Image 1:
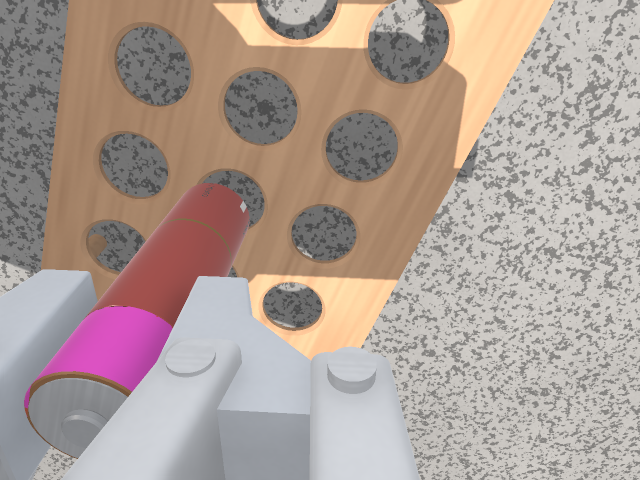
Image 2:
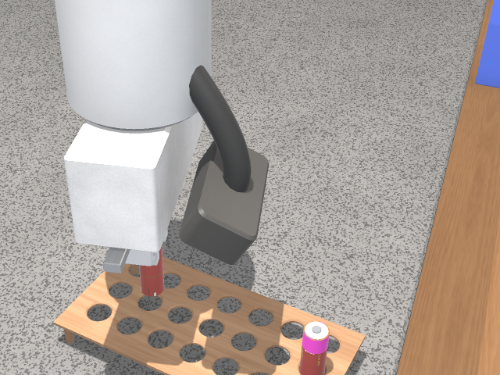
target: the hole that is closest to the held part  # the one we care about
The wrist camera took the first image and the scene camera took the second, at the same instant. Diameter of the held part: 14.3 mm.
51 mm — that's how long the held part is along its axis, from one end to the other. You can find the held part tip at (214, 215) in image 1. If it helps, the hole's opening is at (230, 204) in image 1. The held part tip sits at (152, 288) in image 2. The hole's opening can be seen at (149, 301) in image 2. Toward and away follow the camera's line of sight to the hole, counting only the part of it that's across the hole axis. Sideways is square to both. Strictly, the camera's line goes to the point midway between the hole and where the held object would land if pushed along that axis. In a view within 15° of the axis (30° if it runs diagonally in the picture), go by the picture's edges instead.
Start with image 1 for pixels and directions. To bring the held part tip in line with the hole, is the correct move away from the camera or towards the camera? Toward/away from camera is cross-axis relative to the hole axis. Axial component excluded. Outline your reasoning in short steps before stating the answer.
Image 1: tip at (214, 215), hole at (230, 204)
Image 2: tip at (152, 288), hole at (149, 301)
Let g be the gap along the axis, d the offset away from image 1's camera, and s the offset to the right in image 1
s ≈ -1.7 mm
In image 1 it looks 3.5 mm out along the axis: 0.47 g + 0.88 d + 0.02 s = 3.5
In image 2 it looks 7.3 mm out along the axis: 0.71 g + 0.51 d - 0.49 s = 7.3
Solving: g = 10.1 mm, d = -1.4 mm
Answer: away
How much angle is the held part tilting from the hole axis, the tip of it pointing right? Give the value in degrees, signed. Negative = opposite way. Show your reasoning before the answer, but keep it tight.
Tip at (214, 215)
50 mm back along its center line: (89, 423)
If it were straight, that would be at (96, 424)
The difference has a component of 6.5 px left
At about 9.75 px/mm, that's 6.5 / 9.75 = 0.7 mm
Its tail end leans asin(0.7 / 50) = 1° that way, so its tip points right
Answer: +1
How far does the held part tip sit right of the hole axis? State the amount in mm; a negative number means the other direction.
-1.7
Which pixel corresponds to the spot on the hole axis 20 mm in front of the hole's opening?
(206, 250)
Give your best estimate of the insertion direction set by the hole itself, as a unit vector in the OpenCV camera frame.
[0.05, -0.47, 0.88]
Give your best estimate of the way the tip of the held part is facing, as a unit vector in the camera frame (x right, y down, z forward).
[0.06, -0.48, 0.88]
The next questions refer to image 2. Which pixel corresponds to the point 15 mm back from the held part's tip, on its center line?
(151, 270)
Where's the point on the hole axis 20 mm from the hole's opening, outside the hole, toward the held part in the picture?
(147, 277)
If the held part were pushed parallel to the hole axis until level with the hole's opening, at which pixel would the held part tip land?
(153, 300)
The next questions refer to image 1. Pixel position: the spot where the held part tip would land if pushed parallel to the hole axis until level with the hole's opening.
(226, 194)
